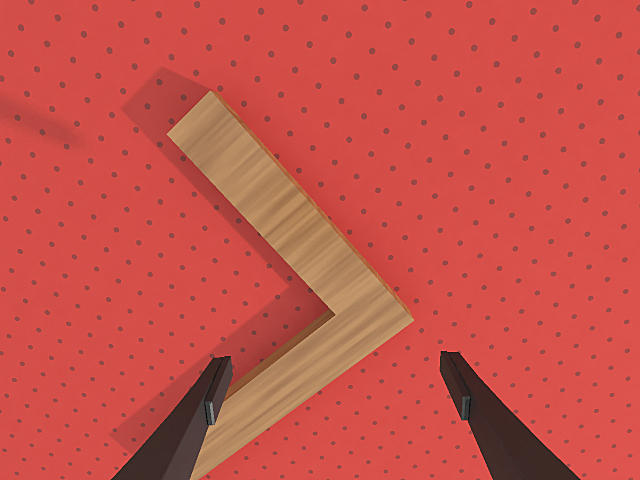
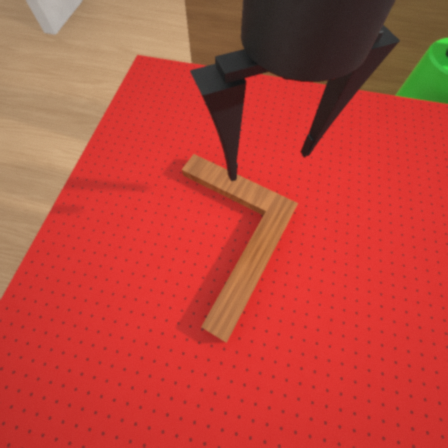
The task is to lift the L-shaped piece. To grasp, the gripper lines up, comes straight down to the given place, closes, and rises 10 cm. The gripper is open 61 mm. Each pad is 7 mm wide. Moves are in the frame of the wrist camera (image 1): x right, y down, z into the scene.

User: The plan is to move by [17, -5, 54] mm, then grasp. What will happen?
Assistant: The fingers miss it, and close on air.

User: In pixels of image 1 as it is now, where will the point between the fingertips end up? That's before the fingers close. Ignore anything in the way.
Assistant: [369, 313]

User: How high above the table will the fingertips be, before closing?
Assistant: 16 mm

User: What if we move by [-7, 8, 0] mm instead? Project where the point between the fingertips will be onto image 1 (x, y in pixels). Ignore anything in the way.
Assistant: [312, 388]
